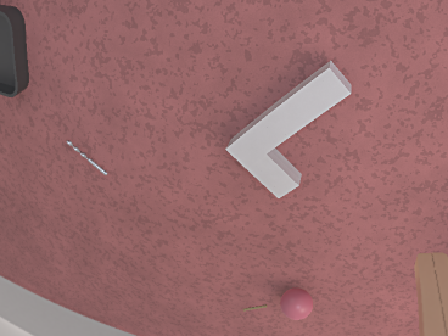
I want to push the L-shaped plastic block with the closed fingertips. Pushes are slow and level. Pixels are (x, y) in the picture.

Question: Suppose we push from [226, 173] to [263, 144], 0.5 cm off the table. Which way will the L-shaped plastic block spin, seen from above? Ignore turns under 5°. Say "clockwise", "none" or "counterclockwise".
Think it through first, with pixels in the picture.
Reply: In the picture, it goes mostly right.
The center of mass is at [282, 133].
The push's line passes through the center of mass.
Pushing right, through the center of mass, slides it with almost no turn.
Answer: none
